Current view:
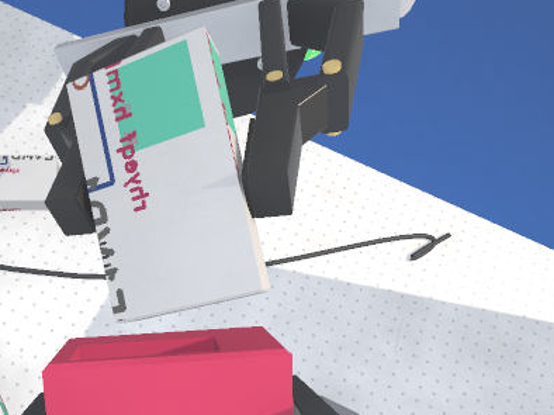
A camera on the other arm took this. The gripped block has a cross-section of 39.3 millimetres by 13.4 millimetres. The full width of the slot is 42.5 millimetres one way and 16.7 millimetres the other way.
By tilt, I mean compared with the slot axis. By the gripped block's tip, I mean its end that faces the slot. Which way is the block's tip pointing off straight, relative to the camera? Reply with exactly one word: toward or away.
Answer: toward

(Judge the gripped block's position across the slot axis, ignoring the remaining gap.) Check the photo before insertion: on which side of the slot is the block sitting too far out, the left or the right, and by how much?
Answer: The right, 13.8 mm

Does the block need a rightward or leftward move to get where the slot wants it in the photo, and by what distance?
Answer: Leftward, 13.8 mm

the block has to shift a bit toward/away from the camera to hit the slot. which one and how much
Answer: away, 15.7 mm

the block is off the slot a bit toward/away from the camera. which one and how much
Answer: toward, 15.7 mm

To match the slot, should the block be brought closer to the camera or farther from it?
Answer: Farther

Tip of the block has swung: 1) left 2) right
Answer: 2

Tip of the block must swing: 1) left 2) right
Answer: 1

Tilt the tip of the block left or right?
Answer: Left
